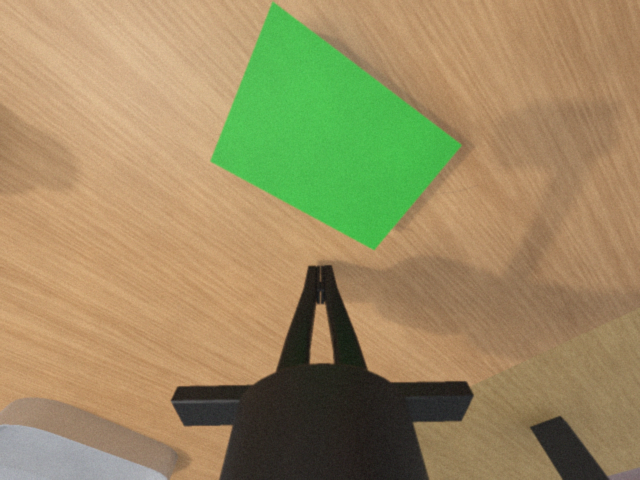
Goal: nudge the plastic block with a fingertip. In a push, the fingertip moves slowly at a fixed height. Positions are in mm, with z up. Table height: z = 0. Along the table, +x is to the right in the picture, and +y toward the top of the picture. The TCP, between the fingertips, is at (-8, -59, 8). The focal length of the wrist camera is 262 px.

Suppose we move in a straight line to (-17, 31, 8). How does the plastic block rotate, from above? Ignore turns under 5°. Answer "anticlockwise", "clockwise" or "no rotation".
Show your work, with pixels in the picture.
The push goes from (320, 272) to (300, 112).
In the picture, it goes mostly up.
The center of mass is at (332, 145).
The push's line passes left of the center of mass.
Pushing up, left of the center of mass, turns it clockwise.
Answer: clockwise

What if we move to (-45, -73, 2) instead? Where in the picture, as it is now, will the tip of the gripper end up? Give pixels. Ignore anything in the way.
(264, 283)

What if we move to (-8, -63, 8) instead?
(320, 276)

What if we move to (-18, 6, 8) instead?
(300, 166)
